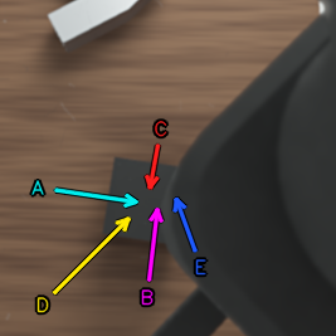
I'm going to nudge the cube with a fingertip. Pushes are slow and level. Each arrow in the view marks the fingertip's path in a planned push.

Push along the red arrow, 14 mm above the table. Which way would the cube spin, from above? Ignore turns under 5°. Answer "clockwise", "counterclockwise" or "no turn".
no turn
